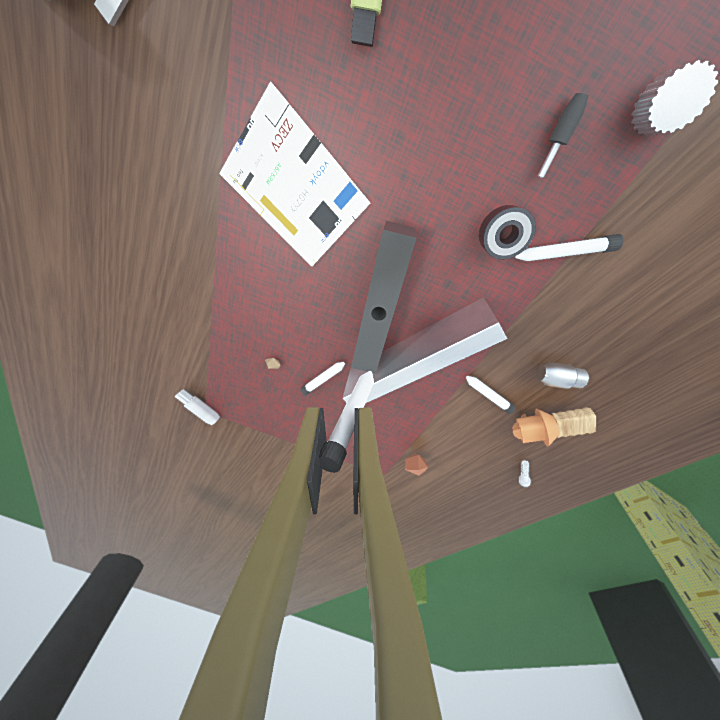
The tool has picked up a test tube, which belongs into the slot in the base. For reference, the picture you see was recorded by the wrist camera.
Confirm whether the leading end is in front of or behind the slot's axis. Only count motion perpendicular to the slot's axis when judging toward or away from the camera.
behind
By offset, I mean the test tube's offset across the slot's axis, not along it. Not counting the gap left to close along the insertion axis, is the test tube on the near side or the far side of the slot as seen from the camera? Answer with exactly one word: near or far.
far
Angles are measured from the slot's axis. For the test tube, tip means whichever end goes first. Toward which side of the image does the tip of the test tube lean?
Right
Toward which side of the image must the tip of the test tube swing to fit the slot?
Left
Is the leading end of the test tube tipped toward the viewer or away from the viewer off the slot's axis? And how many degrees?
toward, 3°
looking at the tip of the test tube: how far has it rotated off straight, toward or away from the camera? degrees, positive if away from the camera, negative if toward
-3°
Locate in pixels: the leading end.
(370, 372)
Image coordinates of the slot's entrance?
(378, 313)
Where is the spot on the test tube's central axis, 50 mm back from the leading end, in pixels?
(340, 437)
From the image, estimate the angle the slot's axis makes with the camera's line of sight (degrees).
26°
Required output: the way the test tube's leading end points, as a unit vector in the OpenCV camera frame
[0.31, -0.57, 0.76]
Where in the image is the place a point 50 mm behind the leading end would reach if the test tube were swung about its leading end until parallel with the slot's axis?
(358, 438)
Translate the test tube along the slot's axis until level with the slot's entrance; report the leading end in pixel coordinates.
(378, 324)
